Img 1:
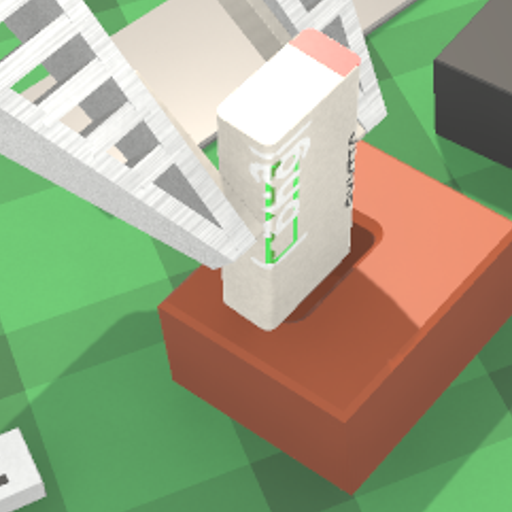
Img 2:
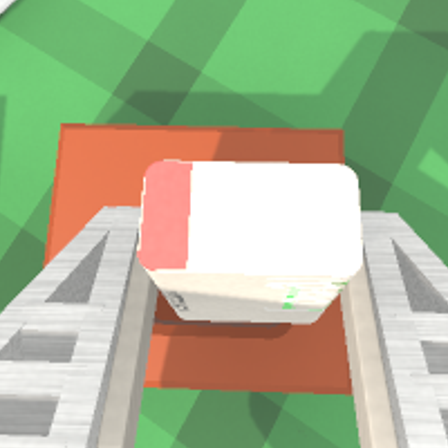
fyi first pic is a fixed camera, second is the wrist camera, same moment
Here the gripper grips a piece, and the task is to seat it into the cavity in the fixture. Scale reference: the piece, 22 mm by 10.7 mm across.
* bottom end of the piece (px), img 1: (287, 273)
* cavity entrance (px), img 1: (309, 258)
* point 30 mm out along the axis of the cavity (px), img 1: (295, 135)
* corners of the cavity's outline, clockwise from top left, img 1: (236, 286), (325, 200), (380, 231), (292, 321)
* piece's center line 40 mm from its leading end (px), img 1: (289, 118)
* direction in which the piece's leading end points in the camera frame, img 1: [-0.07, 0.64, 0.76]
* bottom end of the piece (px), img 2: (247, 283)
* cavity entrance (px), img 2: (211, 283)
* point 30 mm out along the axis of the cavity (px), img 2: (200, 279)
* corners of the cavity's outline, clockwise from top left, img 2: (141, 240), (285, 244), (286, 328), (135, 323)
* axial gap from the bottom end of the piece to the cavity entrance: 1.9 mm
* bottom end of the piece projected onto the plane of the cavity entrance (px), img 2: (247, 283)
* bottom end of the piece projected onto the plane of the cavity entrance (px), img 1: (288, 280)

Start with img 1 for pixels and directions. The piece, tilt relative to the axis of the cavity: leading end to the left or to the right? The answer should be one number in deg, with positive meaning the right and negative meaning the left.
-4.5

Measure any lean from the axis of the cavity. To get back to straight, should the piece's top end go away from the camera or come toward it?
Away

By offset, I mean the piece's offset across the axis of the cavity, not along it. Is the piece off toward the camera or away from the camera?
toward the camera

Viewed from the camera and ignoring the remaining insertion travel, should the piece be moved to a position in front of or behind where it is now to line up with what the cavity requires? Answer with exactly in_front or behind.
behind

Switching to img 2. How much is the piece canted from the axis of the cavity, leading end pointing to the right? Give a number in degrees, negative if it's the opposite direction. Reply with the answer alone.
-0.4
